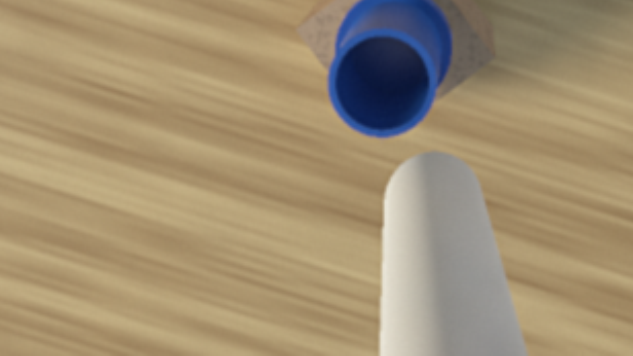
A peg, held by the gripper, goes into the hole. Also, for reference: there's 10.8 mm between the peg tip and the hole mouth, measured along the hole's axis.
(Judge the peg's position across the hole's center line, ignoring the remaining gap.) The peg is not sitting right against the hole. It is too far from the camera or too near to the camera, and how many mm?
Too far from the camera, by 13.3 mm.

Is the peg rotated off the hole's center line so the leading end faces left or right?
Left

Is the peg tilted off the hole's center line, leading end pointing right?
No

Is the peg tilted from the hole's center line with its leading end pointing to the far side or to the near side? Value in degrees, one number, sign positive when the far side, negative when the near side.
6

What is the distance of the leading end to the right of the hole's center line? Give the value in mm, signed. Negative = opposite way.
12.2
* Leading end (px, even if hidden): (433, 199)
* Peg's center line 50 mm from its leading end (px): (451, 350)
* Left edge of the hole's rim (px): (336, 73)
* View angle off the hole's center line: 17°
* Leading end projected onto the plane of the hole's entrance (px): (436, 173)
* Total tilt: 7°
